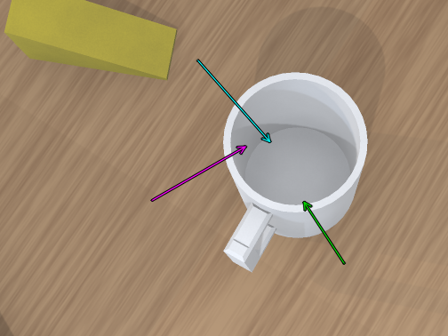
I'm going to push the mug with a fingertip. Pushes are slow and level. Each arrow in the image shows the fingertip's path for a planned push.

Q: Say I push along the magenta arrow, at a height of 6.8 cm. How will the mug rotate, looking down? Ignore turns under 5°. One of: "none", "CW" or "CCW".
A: CW
